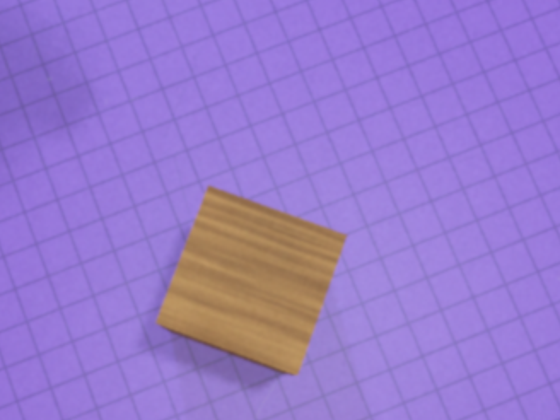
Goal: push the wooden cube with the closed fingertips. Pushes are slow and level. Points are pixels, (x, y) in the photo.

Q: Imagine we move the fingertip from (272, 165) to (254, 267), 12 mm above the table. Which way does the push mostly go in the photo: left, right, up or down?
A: down

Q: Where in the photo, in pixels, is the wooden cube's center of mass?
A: (249, 288)

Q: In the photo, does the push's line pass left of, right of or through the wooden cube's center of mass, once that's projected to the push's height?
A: Through it

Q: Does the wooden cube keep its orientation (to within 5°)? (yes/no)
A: yes
